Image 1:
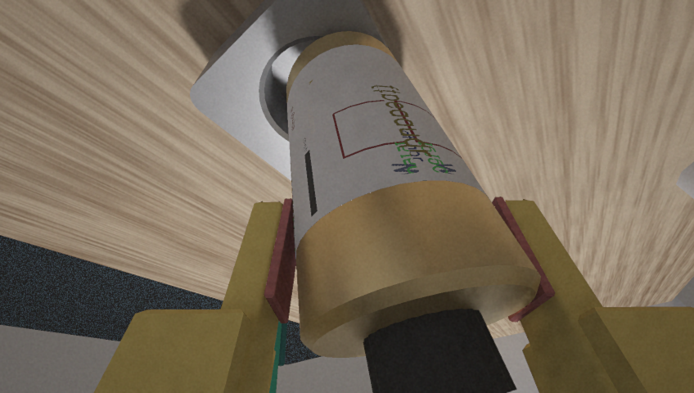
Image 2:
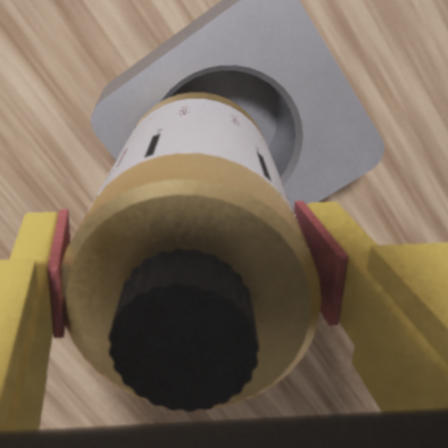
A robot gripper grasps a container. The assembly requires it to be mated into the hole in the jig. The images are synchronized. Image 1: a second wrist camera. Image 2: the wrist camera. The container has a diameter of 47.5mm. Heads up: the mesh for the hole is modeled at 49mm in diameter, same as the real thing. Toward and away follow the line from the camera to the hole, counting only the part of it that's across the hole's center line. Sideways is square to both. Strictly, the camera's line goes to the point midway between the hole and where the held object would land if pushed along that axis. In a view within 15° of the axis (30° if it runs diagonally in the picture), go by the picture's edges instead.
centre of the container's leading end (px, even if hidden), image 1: [344, 92]
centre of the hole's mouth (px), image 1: [321, 103]
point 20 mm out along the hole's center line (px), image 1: [322, 129]
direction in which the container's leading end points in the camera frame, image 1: [-0.17, -0.76, 0.63]
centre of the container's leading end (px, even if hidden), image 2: [195, 160]
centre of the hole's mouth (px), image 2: [224, 142]
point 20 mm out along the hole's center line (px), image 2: [233, 161]
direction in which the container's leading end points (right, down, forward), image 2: [0.12, -0.31, 0.94]
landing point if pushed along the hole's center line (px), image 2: [195, 158]
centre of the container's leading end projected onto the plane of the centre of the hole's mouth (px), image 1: [343, 89]

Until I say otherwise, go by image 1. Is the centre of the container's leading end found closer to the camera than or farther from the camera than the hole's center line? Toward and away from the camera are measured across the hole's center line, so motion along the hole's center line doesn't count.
closer

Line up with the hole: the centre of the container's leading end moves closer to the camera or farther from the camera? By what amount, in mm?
farther, 5.2 mm

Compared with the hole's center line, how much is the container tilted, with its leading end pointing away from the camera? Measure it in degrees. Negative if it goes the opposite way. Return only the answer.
-2

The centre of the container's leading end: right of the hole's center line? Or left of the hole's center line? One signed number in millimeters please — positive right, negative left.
10.1

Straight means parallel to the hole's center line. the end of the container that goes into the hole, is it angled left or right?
left
